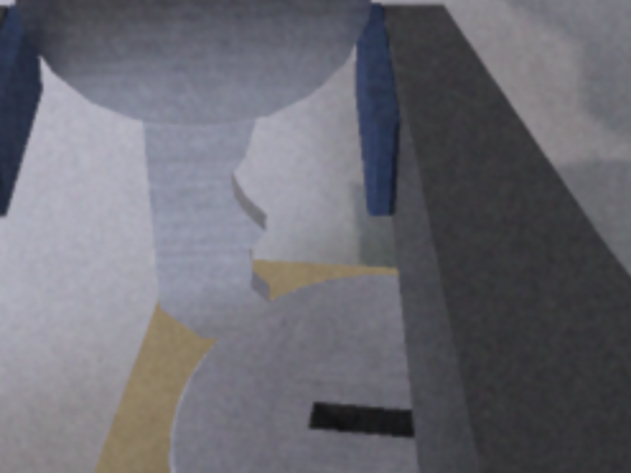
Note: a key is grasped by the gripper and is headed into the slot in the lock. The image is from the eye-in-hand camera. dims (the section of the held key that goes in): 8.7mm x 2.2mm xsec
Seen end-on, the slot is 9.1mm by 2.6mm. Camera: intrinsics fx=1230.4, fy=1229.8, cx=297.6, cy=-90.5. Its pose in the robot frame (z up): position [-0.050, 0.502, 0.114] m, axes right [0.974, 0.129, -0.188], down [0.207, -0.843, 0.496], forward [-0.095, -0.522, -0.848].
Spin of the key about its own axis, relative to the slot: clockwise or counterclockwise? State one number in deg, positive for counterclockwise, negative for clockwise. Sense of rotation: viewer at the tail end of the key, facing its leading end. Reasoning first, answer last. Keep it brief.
Across its leading end, its midline runs from (203, 329) to (237, 327)
Matched to the slot, that would run from (204, 326) to (236, 330)
So it's rolled about 12° counterclockwise
Final answer: 12
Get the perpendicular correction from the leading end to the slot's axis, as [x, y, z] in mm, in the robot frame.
[10.0, 2.5, -1.0]
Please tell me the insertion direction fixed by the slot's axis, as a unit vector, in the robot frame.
[0.24, -0.97, 0.00]
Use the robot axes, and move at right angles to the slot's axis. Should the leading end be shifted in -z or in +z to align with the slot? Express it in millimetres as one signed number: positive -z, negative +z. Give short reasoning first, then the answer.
Move right ≈ 10.1 mm, along [0.92, 0.23, -0.32]
Move away from the camera ≈ -2.3 mm, along [-0.31, -0.08, -0.95]
z: 10.1 × -0.32 + -2.3 × -0.95 = -1.0 mm
Final answer: 1.0
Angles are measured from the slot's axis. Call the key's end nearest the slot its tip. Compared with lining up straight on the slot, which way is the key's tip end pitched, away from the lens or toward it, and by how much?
Toward the lens, 7°
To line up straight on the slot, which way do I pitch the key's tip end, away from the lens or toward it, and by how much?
Away from the lens, 7°
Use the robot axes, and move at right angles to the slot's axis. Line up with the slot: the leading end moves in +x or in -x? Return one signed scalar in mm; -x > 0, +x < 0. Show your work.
Move right ≈ 10.1 mm, along [0.92, 0.23, -0.32]
Move away from the camera ≈ -2.3 mm, along [-0.31, -0.08, -0.95]
x: 10.1 × 0.92 + -2.3 × -0.31 = 10.0 mm
Final answer: -10.0
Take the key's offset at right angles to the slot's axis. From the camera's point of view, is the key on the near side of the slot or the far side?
The far side.
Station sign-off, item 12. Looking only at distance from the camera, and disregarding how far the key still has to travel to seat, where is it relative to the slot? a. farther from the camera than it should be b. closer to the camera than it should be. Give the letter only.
a
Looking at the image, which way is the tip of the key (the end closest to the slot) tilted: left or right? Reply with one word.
left
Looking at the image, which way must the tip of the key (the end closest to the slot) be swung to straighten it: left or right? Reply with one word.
right
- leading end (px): (220, 328)
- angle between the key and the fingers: 95 degrees
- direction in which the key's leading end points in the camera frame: [0.04, 0.93, 0.36]
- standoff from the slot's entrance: 10.5 mm
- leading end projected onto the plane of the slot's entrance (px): (238, 419)
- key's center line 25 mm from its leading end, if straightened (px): (169, 66)
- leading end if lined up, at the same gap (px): (355, 328)
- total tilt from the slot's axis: 9 degrees
